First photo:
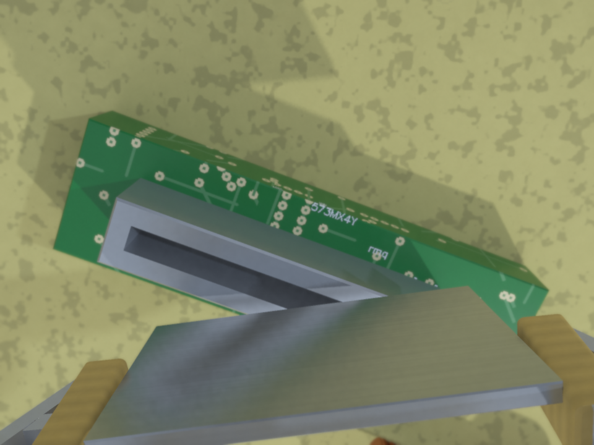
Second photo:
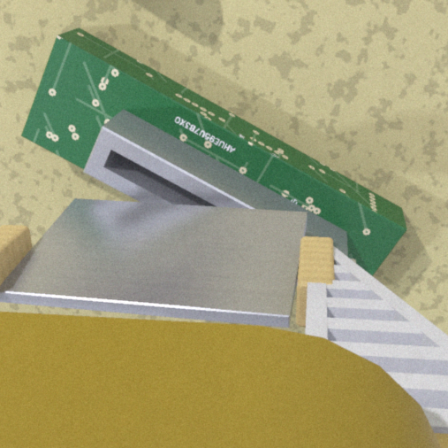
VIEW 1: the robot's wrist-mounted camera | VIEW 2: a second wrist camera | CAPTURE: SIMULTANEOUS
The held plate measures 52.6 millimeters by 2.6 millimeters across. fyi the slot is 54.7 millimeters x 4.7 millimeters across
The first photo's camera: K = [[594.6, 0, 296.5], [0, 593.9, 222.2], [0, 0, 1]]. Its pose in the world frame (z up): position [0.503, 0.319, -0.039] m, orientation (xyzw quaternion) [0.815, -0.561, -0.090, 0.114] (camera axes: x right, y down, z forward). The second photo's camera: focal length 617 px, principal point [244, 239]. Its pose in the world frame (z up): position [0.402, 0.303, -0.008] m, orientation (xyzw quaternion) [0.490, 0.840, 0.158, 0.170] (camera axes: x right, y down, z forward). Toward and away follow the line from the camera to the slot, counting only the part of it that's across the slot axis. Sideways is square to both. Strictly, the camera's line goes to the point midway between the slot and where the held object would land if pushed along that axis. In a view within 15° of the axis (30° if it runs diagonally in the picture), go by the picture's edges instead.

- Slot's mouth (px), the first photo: [278, 292]
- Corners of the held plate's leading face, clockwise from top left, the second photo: [75, 197], [307, 211], [307, 222], [77, 208]
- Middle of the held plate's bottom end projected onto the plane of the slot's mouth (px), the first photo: [312, 304]
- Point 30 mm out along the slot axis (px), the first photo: [267, 388]

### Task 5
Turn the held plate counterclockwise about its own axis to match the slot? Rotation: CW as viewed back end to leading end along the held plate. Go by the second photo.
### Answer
No

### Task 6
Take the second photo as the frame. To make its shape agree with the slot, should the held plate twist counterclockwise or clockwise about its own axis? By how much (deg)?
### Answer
28.4° clockwise
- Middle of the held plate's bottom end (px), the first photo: [312, 312]
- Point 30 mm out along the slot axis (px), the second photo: [187, 282]

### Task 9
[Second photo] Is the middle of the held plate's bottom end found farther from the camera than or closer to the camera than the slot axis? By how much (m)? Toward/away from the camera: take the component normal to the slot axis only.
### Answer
0.0002 m closer

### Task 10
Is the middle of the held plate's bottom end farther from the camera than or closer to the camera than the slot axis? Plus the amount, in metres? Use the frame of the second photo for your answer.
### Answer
0.0002 m closer
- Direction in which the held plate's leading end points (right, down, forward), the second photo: [0.17, -0.52, 0.84]
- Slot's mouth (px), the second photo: [215, 216]
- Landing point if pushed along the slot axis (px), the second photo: [191, 203]
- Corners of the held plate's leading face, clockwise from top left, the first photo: [156, 325], [467, 285], [468, 300], [159, 340]
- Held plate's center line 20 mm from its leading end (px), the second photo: [162, 259]
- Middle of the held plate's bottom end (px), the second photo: [188, 209]
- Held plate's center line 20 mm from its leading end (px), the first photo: [317, 362]

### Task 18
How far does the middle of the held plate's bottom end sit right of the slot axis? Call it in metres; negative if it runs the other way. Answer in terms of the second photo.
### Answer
-0.0061

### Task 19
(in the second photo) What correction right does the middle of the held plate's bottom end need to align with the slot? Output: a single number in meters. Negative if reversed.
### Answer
0.0061

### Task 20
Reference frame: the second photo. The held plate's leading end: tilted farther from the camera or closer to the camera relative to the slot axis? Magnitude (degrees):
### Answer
6.1° closer

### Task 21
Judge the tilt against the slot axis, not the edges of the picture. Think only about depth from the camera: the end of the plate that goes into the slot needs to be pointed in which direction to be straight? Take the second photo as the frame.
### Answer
Away from the camera

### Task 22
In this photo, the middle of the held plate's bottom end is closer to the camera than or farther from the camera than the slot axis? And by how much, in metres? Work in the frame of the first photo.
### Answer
0.0019 m farther

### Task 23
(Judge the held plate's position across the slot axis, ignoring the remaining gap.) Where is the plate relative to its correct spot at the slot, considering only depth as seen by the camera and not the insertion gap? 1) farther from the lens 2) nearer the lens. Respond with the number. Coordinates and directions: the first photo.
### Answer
1
